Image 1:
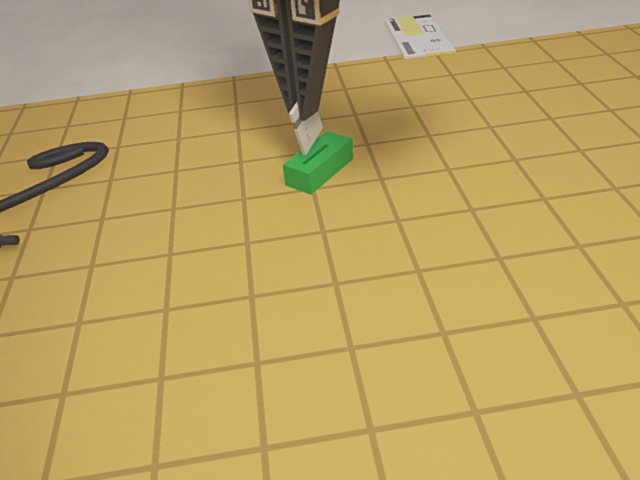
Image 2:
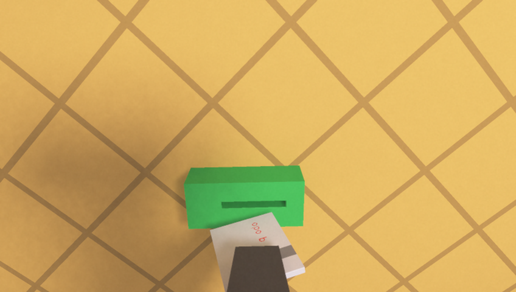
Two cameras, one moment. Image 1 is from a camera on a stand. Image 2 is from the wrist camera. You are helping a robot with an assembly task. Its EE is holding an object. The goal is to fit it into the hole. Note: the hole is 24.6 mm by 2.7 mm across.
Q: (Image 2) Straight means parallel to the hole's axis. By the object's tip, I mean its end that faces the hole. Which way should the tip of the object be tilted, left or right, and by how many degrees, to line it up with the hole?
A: Right, 15 degrees
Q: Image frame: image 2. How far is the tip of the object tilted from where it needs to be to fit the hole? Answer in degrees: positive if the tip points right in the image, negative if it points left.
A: -15°
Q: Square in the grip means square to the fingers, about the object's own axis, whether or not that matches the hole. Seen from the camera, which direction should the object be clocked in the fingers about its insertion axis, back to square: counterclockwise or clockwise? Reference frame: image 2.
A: clockwise
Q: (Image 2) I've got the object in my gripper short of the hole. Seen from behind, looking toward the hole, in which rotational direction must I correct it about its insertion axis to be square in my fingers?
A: Clockwise
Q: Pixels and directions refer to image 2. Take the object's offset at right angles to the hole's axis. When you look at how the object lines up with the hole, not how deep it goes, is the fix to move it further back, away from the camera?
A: No
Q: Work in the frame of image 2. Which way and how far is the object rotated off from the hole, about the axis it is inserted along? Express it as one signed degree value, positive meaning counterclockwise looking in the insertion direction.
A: +8°
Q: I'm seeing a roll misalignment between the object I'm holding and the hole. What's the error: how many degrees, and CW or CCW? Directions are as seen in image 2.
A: 8° CCW
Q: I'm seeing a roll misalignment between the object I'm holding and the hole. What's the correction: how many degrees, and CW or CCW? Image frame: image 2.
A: 8° CW
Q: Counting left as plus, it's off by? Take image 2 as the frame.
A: 4.3 mm
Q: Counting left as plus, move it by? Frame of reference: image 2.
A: -4.3 mm
